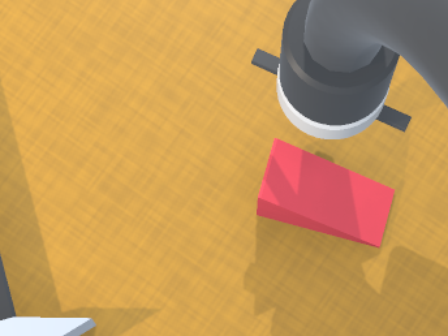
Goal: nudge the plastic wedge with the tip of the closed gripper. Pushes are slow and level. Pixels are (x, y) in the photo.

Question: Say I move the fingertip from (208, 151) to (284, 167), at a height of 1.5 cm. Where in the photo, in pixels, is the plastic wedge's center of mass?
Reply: (308, 192)

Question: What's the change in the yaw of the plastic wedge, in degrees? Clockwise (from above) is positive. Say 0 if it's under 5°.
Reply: 14
